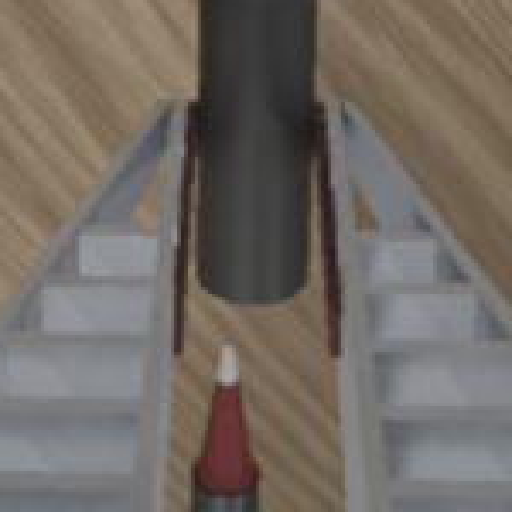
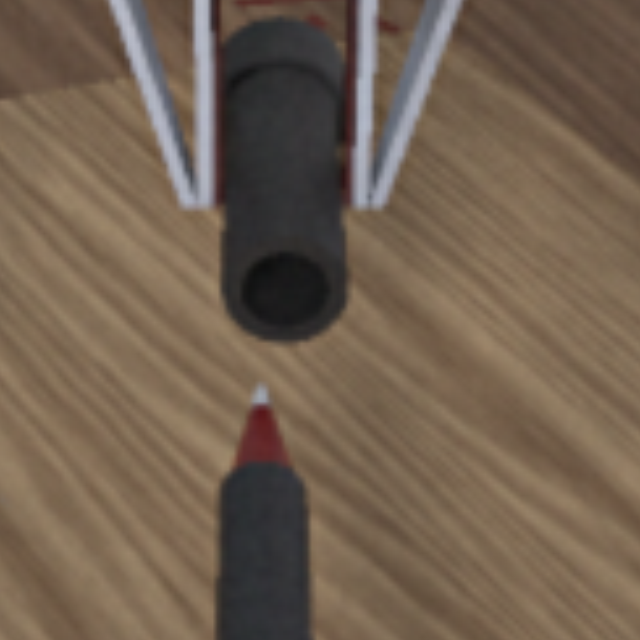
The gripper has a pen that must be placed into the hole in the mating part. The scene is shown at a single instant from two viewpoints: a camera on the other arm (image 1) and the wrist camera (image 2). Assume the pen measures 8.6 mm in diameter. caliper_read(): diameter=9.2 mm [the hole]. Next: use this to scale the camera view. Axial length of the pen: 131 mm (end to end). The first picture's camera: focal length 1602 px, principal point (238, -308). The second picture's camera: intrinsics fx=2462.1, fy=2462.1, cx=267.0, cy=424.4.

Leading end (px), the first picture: (228, 344)
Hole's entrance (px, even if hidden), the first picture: (252, 270)
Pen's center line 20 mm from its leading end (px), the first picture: (225, 484)
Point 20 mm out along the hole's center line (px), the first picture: (248, 417)
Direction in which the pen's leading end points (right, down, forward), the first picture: [0.02, -0.97, -0.25]
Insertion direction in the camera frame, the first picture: [0.02, -0.97, -0.25]
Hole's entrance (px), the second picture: (285, 290)
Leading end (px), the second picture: (260, 388)
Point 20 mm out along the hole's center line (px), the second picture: (288, 399)
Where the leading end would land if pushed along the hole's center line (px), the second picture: (259, 320)
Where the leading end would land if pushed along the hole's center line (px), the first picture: (230, 251)

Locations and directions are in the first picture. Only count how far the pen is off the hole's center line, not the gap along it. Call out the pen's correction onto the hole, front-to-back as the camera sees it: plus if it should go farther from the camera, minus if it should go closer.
-3.7 mm

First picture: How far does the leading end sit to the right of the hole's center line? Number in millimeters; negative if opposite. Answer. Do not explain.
-2.6

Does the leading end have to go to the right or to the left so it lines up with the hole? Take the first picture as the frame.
Right

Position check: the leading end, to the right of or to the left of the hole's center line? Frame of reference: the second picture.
Left

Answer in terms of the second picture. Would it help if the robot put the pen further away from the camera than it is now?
No

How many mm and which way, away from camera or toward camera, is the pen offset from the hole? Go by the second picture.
3.6 mm away from the camera.
